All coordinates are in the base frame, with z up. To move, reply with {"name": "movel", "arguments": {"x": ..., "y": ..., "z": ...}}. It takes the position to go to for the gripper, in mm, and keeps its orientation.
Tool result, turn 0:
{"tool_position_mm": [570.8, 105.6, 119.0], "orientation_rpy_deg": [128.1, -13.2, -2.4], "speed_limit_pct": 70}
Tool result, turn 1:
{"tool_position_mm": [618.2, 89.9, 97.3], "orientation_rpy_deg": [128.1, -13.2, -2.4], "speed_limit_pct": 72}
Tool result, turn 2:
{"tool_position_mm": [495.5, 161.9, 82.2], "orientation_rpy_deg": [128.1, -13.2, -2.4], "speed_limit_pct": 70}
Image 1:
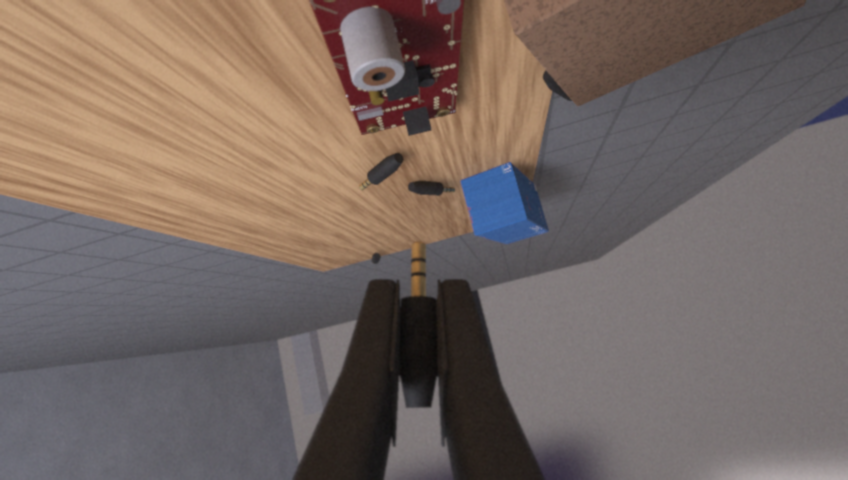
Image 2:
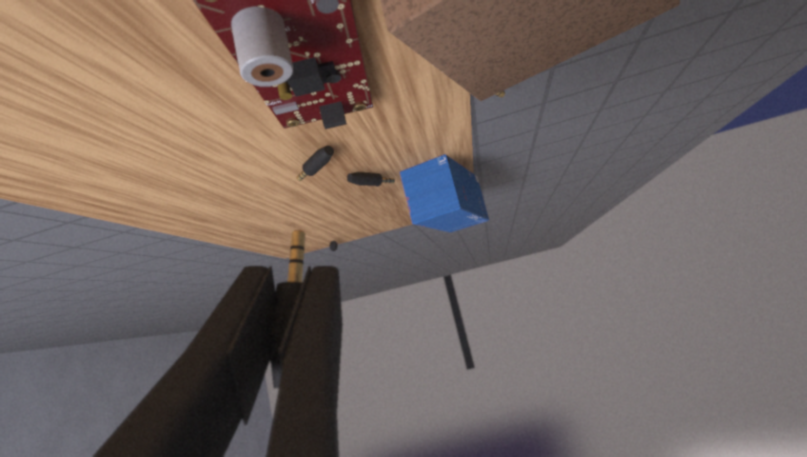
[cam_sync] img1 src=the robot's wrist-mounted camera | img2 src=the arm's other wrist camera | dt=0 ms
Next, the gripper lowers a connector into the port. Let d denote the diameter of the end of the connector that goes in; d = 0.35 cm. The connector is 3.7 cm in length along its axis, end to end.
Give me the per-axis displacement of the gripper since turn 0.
[-75.3, 56.3, -36.8]
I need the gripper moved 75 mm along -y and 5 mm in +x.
{"name": "movel", "arguments": {"x": 500.5, "y": 86.9, "z": 82.2}}
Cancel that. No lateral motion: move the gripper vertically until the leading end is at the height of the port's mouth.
{"name": "movel", "arguments": {"x": 495.5, "y": 161.9, "z": 37.4}}
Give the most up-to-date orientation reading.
[128.1, -13.2, -2.4]
